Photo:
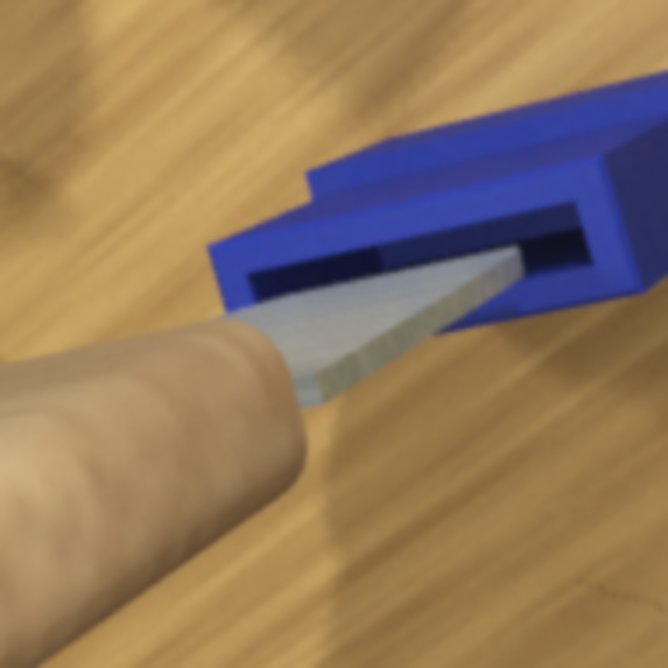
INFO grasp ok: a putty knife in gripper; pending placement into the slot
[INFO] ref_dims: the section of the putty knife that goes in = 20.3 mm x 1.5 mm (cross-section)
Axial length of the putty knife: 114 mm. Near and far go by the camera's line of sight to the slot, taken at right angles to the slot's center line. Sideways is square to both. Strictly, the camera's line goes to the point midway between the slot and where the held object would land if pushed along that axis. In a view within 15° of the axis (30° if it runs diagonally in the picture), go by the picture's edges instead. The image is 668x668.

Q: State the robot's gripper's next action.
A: It's lined up and straight, so slide it straight in.
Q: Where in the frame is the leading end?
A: [401, 277]
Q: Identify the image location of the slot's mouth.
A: [414, 269]
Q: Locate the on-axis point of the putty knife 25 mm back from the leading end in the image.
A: [273, 348]
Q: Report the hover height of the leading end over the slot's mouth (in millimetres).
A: 3
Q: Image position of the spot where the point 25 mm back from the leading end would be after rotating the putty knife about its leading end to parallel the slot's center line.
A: [273, 348]
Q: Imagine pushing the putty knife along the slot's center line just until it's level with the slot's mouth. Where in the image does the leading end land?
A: [413, 270]
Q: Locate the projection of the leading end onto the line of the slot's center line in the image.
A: [401, 276]
